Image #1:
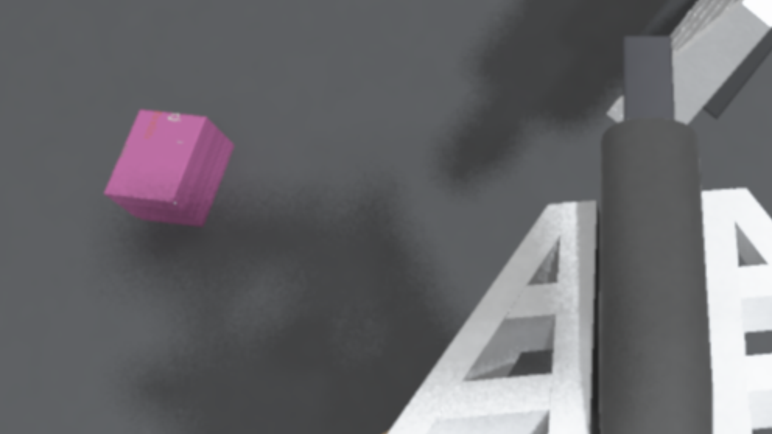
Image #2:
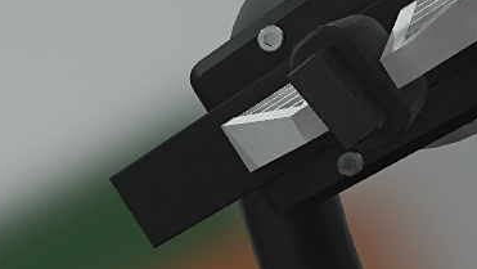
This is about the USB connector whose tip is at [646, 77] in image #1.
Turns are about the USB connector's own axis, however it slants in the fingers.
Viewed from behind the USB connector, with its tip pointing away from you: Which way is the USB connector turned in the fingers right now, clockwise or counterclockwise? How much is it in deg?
Clockwise, 7.2°

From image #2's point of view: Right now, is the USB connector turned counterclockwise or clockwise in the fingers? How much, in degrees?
Counterclockwise, 7.2°
